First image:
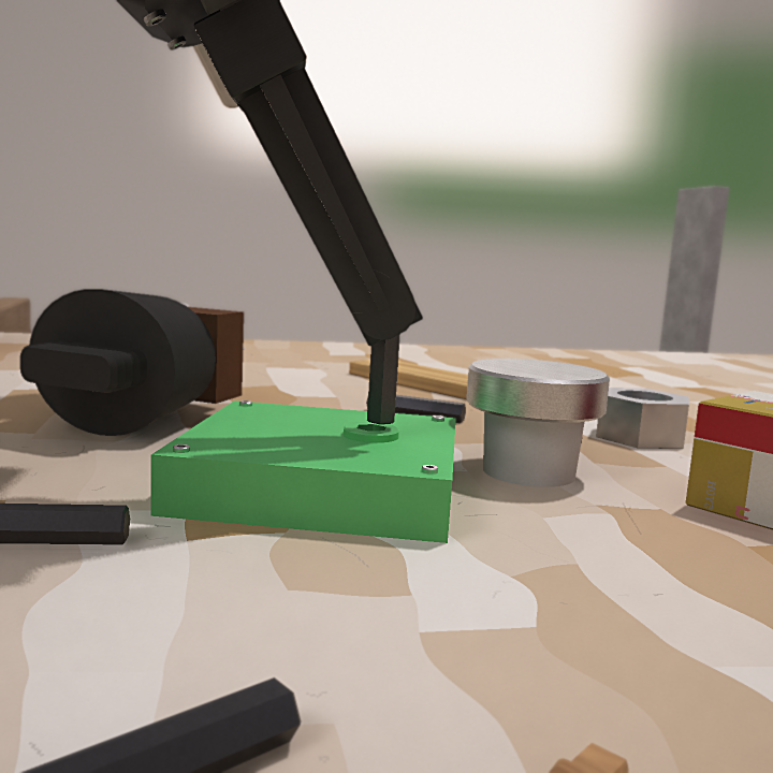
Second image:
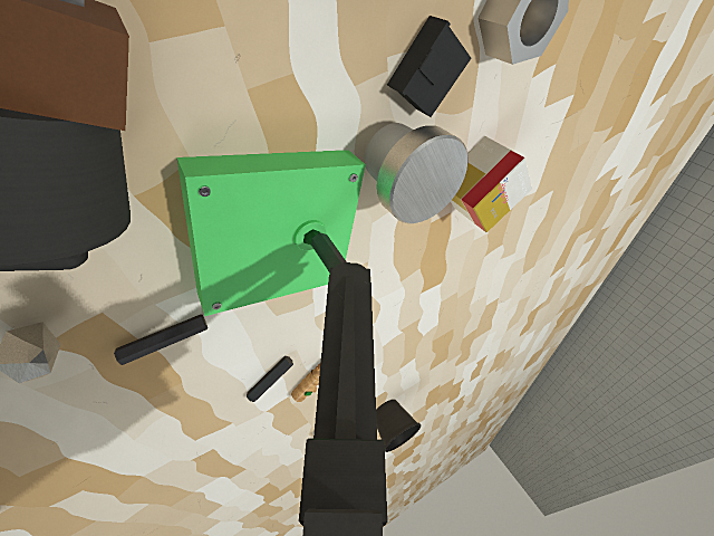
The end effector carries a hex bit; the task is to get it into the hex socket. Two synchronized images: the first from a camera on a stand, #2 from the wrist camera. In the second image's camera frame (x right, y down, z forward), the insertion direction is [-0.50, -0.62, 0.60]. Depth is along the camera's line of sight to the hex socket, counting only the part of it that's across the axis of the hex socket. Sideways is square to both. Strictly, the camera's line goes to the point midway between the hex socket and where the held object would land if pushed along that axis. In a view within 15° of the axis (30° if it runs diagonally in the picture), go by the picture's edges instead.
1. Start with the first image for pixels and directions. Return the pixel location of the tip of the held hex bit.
(380, 420)

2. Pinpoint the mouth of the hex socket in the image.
(371, 427)

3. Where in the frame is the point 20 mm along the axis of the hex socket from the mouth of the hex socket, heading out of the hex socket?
(375, 356)

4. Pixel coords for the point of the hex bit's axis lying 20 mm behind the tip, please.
(385, 350)

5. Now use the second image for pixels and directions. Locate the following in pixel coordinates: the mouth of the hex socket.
(311, 237)

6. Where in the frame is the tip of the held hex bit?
(318, 239)

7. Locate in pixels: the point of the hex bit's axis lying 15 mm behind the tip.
(333, 260)

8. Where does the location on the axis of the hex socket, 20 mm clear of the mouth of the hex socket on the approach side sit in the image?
(331, 264)

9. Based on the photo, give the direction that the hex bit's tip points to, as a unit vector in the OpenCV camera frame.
[-0.49, -0.67, 0.55]

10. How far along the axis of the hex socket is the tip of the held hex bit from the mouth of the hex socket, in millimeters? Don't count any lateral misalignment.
2.2 mm

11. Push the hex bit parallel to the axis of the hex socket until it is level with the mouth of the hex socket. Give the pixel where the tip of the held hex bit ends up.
(316, 236)

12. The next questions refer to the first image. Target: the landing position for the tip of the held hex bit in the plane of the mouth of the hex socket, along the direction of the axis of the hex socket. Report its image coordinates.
(380, 428)

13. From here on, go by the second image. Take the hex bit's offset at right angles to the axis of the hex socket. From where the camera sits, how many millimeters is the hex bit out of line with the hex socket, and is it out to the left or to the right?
2.0 mm, to the right

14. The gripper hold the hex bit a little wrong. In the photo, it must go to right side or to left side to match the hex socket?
Left side

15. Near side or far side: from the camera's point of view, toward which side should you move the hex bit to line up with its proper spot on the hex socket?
Near side

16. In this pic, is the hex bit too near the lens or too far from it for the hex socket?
Too far

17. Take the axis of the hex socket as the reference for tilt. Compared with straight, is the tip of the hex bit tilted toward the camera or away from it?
The tip is tilted 4° toward the camera.

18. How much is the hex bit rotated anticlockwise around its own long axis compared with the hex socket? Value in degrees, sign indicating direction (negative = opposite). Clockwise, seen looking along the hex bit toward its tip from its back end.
4
